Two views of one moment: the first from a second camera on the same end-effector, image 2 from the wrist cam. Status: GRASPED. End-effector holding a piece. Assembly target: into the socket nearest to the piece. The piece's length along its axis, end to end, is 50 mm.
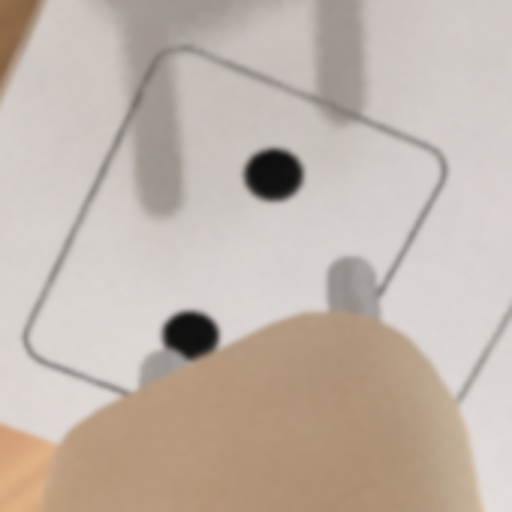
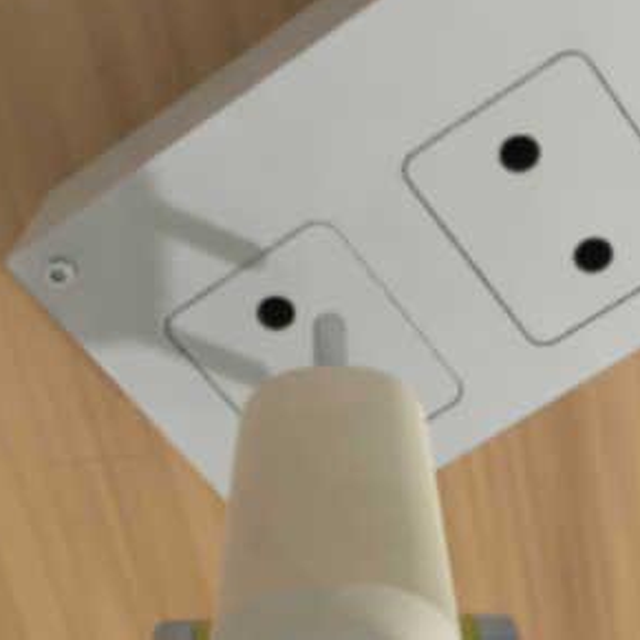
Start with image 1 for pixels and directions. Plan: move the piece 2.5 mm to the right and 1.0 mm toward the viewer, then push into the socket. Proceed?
Not yet. That move goes the wrong way. Twist the piece 35° anticlockwise, as seen from its rear end. Move the piece 2.5 mm to the left and 1.0 mm toward the viewer. Then slide it straight in.
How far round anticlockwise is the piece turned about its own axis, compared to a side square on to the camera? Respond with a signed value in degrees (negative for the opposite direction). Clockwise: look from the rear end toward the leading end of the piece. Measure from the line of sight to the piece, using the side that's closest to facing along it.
30
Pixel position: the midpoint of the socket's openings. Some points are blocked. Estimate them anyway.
(231, 256)
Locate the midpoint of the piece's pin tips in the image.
(256, 320)
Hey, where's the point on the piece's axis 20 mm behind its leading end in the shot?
(255, 487)
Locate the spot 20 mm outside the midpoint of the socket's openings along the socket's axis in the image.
(226, 401)
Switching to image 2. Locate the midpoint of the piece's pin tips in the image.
(331, 385)
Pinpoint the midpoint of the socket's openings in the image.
(315, 359)
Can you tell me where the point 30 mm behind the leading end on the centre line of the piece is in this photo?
(334, 567)
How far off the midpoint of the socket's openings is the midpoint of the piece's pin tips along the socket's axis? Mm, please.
8.1 mm
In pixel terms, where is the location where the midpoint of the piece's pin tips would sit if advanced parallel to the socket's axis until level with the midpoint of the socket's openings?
(330, 350)
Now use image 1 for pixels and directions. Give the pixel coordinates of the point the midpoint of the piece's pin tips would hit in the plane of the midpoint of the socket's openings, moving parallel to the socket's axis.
(257, 266)
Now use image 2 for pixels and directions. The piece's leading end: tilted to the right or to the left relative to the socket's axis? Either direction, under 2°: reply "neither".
neither
